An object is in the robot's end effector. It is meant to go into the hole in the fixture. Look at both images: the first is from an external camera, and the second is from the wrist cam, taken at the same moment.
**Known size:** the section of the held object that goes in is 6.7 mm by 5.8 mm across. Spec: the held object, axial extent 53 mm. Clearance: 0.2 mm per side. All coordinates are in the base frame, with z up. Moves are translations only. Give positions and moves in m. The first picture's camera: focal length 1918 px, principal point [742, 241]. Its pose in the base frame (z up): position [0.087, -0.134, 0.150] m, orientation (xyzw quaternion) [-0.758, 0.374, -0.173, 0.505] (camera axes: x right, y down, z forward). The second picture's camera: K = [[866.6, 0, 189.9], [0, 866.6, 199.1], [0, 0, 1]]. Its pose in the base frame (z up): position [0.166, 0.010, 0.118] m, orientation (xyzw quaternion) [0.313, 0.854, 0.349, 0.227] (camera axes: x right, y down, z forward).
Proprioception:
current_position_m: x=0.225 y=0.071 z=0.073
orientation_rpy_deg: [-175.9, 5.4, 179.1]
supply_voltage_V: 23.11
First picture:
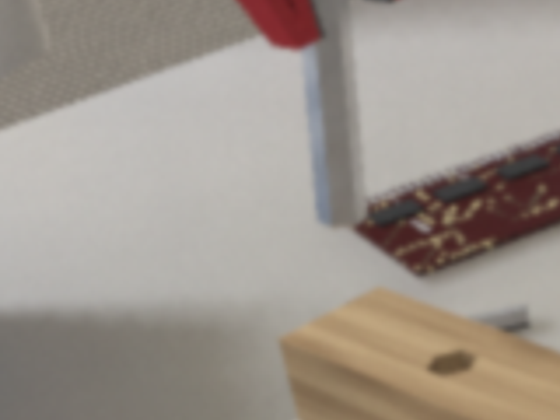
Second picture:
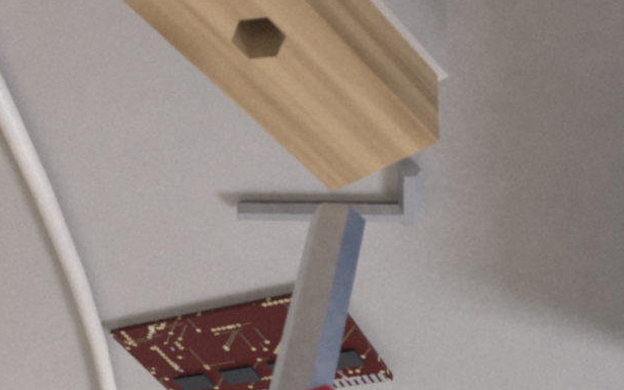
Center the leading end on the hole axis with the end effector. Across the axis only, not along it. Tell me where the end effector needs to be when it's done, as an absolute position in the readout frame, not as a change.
x=0.225 y=0.053 z=0.073
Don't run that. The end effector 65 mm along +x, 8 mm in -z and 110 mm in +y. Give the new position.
x=0.290 y=0.181 z=0.065
